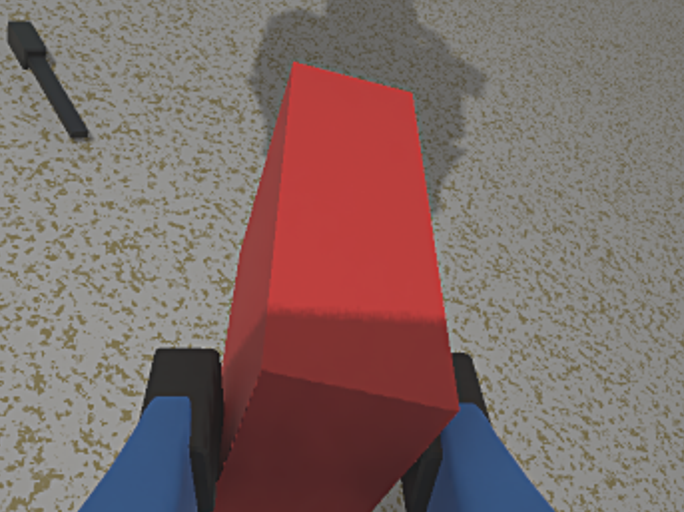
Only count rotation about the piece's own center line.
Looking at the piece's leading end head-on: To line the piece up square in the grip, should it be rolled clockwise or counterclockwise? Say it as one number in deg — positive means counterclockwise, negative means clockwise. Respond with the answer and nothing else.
-14.0
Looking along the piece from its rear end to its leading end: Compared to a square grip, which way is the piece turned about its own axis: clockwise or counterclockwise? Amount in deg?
Clockwise, 14.0°
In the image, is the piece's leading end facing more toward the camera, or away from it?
Away
